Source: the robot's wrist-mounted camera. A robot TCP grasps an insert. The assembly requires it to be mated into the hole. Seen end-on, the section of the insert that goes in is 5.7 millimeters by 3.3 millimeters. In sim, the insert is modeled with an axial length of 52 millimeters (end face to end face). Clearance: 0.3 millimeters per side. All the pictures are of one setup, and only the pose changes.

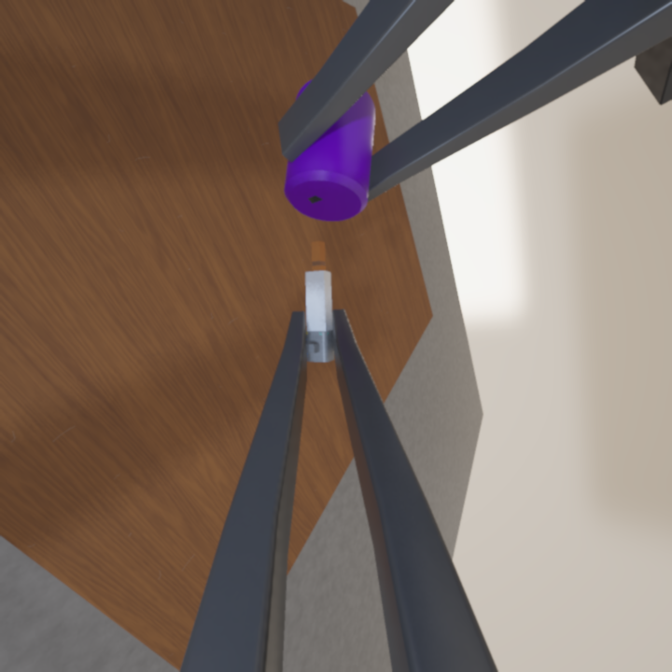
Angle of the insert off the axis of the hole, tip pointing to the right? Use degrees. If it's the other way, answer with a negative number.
-8
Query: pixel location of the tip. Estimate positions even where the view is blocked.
(317, 242)
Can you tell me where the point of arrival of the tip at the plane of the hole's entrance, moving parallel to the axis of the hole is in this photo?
(321, 204)
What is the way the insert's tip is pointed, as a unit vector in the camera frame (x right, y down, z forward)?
[-0.02, -1.00, -0.08]
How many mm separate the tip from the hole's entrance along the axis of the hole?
17.4 mm

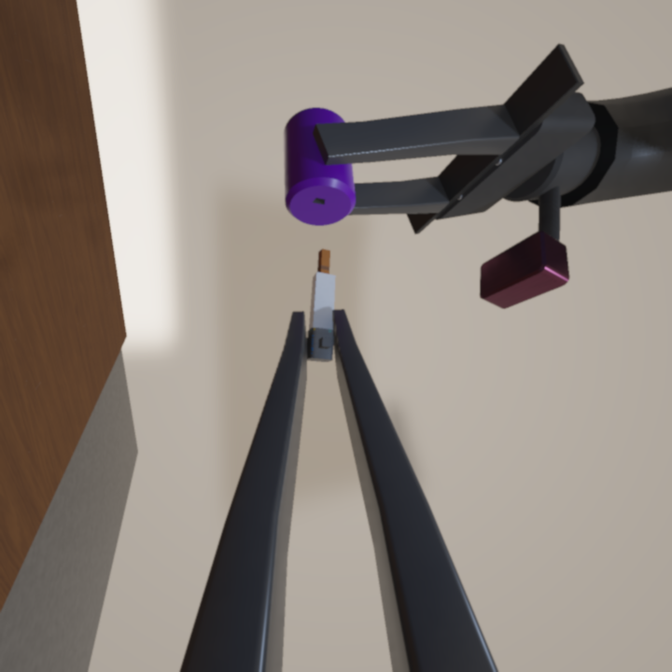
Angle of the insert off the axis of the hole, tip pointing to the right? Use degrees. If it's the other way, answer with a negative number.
6
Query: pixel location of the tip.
(325, 251)
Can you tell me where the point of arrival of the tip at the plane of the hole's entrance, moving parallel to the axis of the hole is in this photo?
(322, 198)
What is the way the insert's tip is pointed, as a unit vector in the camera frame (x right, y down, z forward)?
[0.04, -0.98, 0.22]
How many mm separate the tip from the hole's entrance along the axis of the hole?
28.4 mm

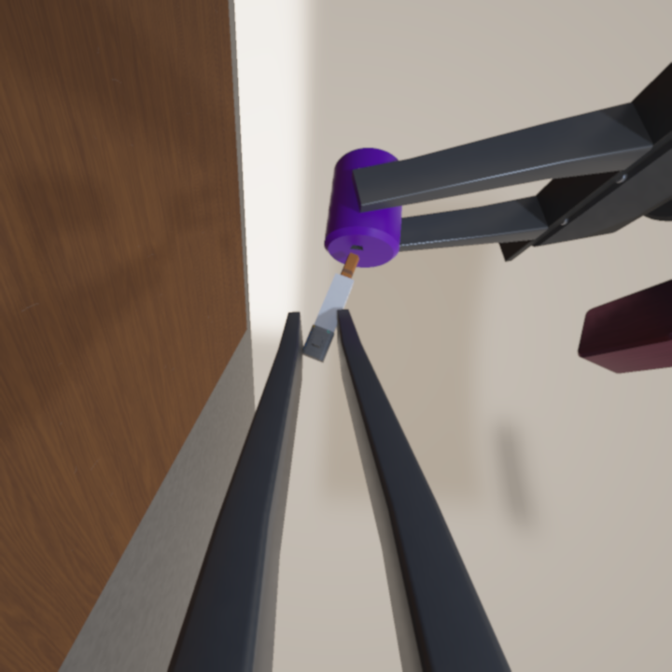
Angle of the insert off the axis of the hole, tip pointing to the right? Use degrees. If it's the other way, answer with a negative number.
15
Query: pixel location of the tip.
(354, 255)
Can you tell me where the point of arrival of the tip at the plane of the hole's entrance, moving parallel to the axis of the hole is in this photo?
(354, 248)
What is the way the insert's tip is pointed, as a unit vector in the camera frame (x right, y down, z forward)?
[0.36, -0.91, 0.19]
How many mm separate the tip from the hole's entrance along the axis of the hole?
3.3 mm

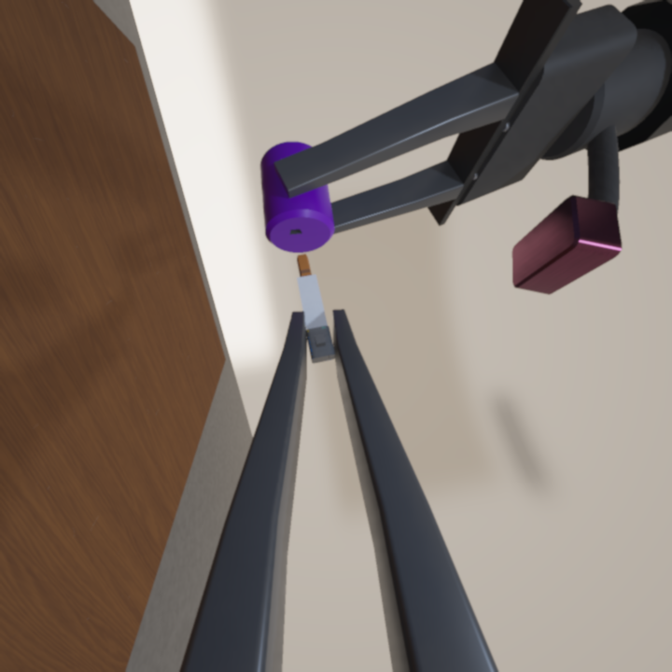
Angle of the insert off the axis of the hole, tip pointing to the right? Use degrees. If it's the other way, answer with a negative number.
-5
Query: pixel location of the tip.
(301, 256)
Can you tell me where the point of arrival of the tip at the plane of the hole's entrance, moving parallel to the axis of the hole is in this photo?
(298, 226)
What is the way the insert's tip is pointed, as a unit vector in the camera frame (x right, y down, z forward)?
[-0.21, -0.93, 0.30]
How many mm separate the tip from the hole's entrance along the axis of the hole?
16.6 mm
